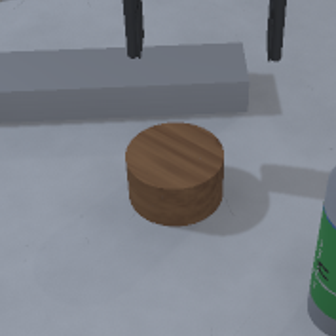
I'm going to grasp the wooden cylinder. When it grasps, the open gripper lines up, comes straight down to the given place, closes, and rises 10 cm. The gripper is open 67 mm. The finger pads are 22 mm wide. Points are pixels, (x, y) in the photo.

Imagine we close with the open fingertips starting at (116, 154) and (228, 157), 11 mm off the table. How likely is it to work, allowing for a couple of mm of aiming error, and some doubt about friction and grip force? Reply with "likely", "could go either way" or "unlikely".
could go either way
